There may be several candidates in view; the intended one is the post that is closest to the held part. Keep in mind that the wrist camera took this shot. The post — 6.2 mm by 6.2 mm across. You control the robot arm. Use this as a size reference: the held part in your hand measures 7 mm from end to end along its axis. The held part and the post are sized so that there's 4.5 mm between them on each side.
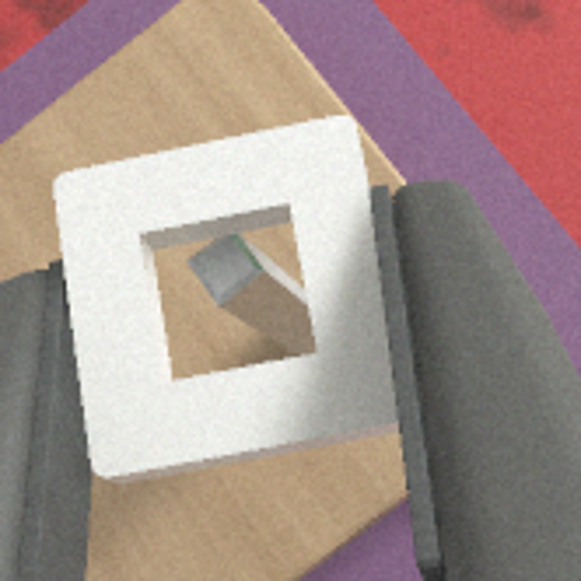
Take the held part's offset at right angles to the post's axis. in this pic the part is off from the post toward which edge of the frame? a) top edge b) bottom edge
b
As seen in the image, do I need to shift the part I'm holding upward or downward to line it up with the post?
upward
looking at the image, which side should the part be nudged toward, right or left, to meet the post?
left
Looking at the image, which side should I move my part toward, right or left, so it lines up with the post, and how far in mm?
Left, 2.2 mm
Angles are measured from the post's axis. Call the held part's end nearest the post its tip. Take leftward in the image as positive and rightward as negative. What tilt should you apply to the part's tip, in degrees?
-5°
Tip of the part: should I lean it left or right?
Right.
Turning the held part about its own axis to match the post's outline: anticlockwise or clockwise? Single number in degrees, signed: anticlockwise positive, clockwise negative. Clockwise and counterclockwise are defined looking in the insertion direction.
26
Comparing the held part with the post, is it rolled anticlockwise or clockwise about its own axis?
Clockwise
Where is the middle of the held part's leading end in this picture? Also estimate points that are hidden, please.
(236, 306)
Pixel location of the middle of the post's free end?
(223, 264)
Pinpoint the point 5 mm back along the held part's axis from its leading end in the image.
(228, 295)
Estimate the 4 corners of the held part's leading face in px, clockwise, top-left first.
(68, 194), (358, 134), (418, 429), (108, 487)
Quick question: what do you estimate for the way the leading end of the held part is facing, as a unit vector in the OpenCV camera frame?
[0.14, 0.27, 0.95]
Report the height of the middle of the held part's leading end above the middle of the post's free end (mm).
3.4 mm
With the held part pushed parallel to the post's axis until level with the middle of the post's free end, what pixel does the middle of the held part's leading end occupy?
(243, 311)
